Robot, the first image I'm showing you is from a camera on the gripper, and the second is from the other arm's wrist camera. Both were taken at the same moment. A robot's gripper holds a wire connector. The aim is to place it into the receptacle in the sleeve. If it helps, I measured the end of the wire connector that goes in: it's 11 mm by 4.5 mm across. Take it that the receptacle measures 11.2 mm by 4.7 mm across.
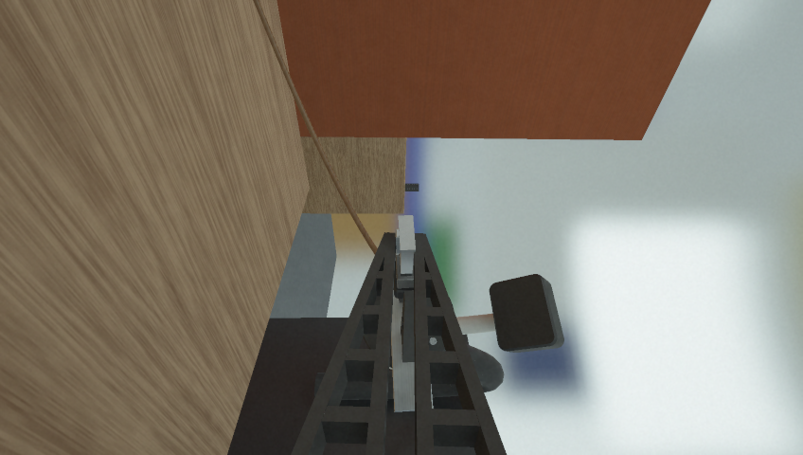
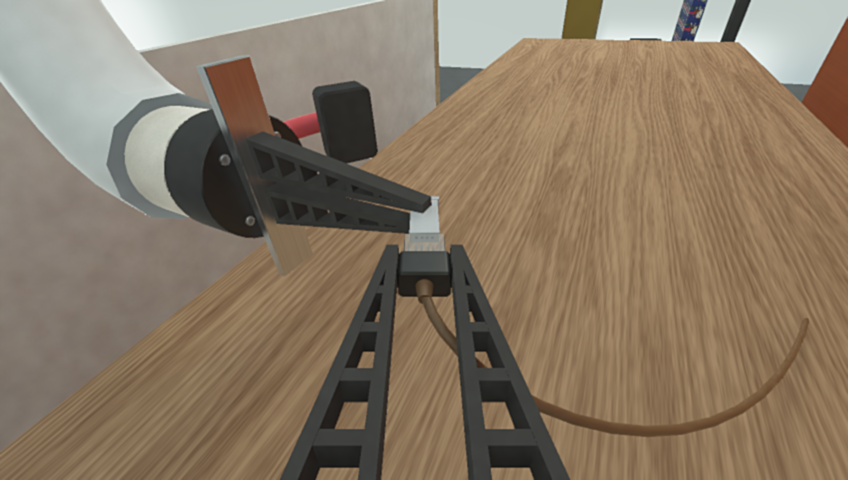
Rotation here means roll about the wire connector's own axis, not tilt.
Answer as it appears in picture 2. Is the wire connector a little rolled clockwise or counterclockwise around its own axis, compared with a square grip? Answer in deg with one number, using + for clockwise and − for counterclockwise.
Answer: 4.8
